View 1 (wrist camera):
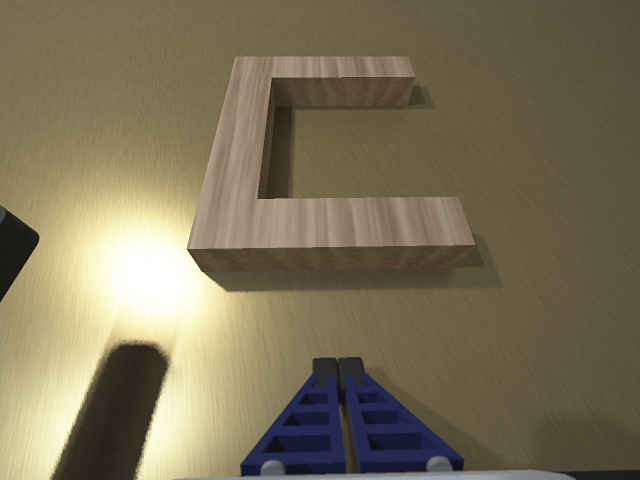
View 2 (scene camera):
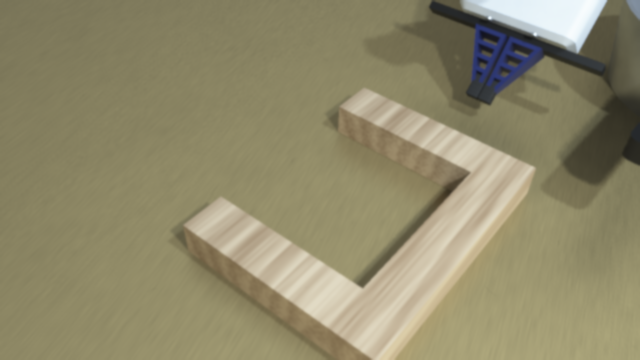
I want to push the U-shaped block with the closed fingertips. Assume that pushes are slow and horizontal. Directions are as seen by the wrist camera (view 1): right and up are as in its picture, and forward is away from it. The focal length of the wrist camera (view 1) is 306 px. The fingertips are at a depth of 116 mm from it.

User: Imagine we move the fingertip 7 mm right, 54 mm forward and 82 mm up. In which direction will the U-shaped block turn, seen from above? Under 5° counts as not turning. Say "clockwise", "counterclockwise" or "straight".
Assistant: counterclockwise

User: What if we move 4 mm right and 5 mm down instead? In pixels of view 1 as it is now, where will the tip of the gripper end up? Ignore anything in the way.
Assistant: (347, 379)
